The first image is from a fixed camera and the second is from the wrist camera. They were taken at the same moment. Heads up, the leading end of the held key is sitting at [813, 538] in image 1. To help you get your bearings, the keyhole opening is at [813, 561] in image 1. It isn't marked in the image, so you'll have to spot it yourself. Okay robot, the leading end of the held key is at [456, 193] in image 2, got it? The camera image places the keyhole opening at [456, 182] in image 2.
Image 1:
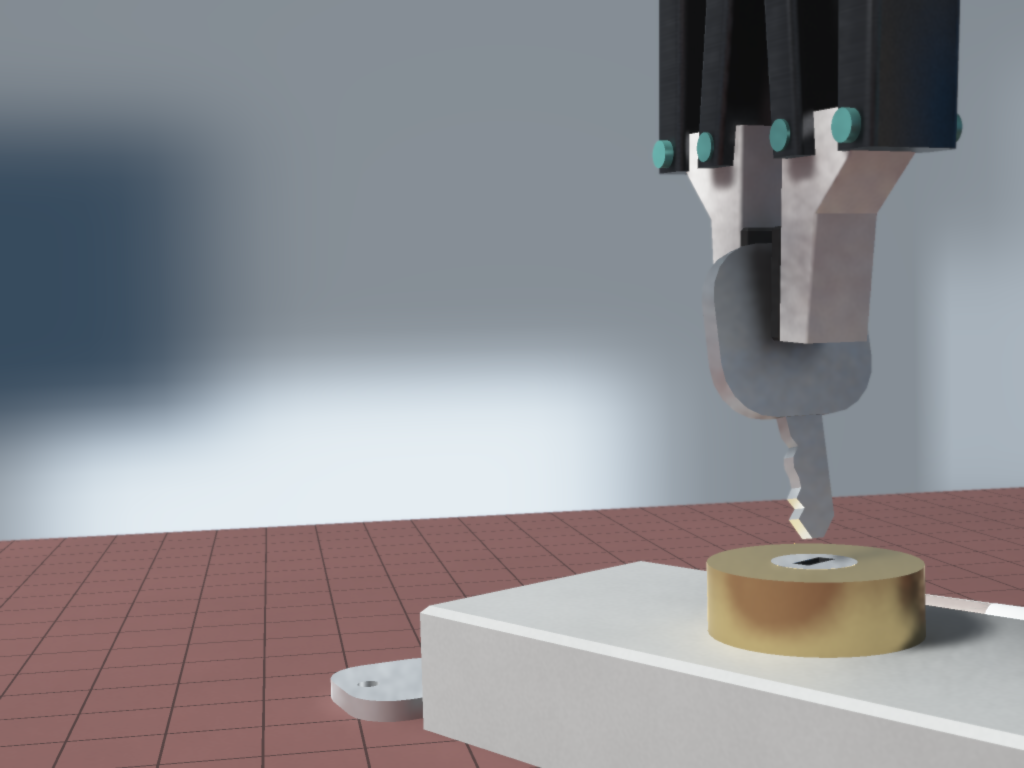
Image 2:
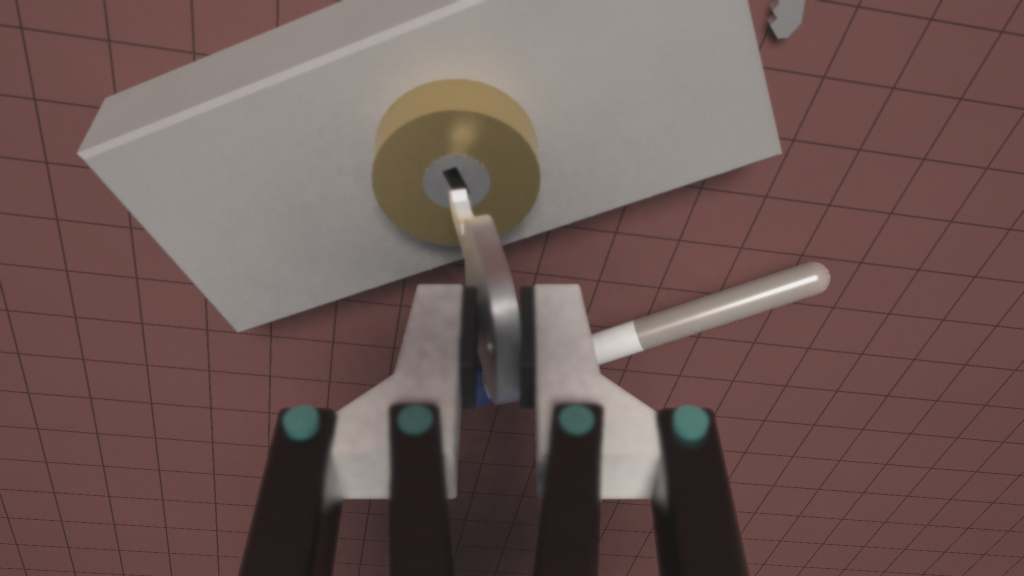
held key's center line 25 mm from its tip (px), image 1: [792, 371]
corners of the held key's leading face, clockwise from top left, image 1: [802, 538], [813, 537], [823, 537], [812, 538]
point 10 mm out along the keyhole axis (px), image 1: [812, 494]
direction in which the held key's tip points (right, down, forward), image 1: [0.10, 0.99, -0.11]
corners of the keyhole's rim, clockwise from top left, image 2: [441, 171], [456, 166], [471, 193], [456, 198]
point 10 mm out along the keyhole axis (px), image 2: [456, 216]
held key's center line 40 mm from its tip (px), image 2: [502, 348]
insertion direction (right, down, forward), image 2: [-0.05, -0.69, 0.72]
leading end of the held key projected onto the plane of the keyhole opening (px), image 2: [456, 181]
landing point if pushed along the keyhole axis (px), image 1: [813, 561]
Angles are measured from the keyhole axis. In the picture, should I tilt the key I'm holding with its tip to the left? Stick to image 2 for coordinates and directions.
No
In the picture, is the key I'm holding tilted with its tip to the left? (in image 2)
Yes
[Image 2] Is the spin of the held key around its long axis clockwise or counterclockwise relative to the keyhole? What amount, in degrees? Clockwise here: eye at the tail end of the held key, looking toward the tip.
clockwise, 21.5°
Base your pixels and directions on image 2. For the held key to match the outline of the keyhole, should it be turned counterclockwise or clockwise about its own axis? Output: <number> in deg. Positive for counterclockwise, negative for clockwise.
21.5
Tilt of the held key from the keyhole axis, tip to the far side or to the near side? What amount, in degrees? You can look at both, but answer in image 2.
far side, 0.8°
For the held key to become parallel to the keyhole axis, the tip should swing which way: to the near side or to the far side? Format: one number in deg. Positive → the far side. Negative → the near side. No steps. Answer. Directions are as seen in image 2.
-0.8
